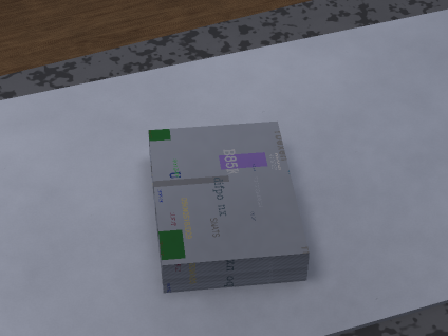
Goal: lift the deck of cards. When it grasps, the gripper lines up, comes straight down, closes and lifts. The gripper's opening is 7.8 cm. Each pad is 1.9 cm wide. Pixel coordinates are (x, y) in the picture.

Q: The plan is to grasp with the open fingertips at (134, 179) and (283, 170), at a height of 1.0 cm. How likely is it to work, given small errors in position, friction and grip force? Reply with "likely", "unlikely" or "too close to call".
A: too close to call
